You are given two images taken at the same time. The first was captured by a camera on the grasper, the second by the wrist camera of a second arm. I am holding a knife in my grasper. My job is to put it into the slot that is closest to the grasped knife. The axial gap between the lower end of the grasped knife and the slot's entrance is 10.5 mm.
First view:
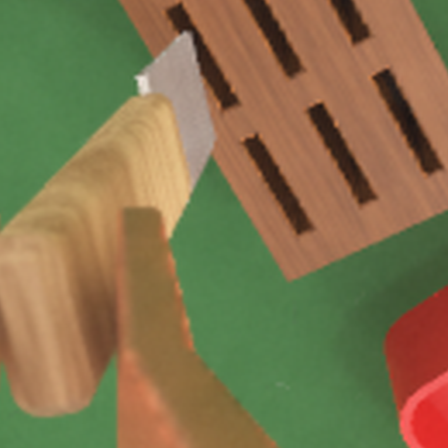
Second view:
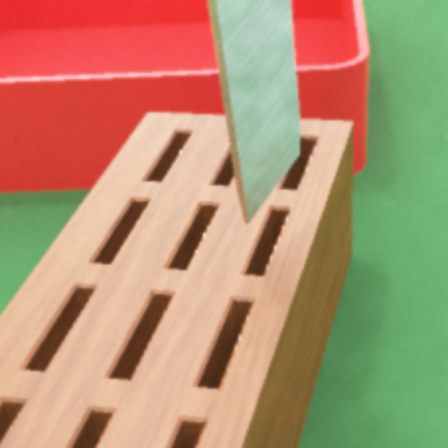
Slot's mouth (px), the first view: [202, 57]
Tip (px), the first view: [200, 84]
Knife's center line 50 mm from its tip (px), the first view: [167, 134]
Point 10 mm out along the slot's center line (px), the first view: [201, 72]
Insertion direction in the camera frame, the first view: [0.11, -0.35, 0.93]
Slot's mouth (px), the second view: [267, 239]
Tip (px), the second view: [273, 187]
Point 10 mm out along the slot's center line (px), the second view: [264, 194]
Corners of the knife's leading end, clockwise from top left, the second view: [296, 153], [299, 153], [248, 224], [244, 223]
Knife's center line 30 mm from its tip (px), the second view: [257, 45]
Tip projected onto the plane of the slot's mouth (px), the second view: [275, 233]
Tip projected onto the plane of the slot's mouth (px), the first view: [202, 69]

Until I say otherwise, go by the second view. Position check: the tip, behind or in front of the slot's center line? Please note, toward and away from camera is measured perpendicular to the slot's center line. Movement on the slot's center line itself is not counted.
Behind

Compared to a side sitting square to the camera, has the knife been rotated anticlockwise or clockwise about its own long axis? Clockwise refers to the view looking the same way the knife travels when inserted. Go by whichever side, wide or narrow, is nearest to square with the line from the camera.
Clockwise

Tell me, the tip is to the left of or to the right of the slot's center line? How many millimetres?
Right, 1.8 mm

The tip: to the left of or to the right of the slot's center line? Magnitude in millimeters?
Right, 1.8 mm

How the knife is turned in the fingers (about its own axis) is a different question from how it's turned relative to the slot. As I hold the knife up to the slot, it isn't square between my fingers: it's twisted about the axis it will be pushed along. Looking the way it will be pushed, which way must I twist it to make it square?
Clockwise

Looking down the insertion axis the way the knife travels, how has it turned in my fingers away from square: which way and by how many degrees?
Counterclockwise, 14 degrees

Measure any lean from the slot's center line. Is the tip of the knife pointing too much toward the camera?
No

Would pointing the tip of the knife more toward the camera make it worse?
No

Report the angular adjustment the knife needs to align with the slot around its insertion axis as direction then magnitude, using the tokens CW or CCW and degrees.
CCW 15

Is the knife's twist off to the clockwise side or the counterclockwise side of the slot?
clockwise

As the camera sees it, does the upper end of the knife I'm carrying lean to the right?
No
